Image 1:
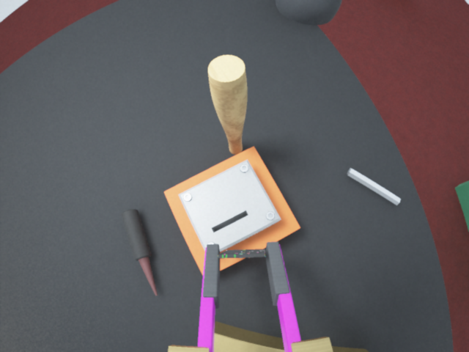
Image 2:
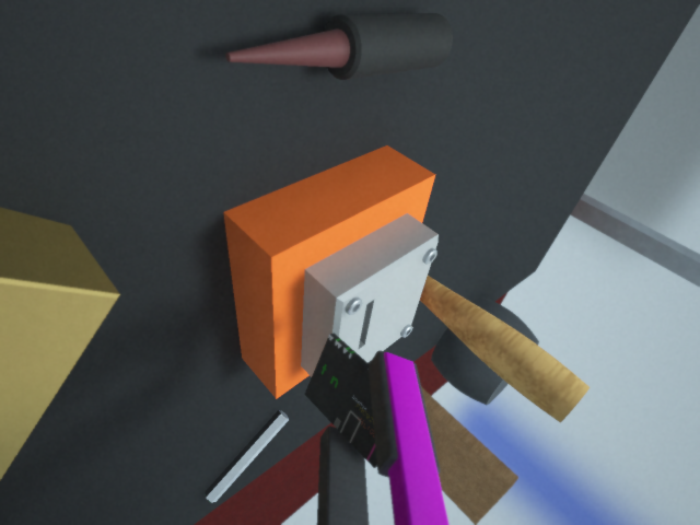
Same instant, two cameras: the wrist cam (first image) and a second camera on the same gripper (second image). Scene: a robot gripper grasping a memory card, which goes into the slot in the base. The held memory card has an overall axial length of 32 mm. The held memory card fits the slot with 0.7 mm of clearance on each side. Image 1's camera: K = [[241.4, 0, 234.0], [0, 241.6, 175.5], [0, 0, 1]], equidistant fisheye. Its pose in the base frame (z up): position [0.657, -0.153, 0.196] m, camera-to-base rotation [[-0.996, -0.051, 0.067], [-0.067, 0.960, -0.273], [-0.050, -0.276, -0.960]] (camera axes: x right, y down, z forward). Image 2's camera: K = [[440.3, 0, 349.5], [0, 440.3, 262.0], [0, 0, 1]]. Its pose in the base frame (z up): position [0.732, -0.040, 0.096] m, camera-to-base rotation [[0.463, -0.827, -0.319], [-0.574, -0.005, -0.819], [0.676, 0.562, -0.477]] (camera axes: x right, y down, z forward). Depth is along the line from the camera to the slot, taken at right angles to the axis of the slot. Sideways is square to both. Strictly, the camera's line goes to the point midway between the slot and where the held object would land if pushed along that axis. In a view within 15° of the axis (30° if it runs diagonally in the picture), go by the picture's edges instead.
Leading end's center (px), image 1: (246, 251)
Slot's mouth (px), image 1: (229, 221)
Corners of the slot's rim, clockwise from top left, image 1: (211, 228), (246, 210), (248, 214), (213, 232)
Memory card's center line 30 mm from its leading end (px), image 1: (241, 255)
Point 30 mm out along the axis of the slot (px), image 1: (225, 216)
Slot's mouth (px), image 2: (365, 325)
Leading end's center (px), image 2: (318, 364)
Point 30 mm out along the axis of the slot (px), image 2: (433, 387)
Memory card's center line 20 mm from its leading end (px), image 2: (362, 407)
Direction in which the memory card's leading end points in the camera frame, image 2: [-0.68, -0.50, 0.54]
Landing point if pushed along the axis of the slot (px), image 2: (316, 361)
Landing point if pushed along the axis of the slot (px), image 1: (246, 251)

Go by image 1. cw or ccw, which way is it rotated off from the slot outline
cw

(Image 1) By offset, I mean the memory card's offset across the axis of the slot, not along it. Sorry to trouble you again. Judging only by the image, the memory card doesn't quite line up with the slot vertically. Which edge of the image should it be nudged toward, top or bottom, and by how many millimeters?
Top, 19.1 mm
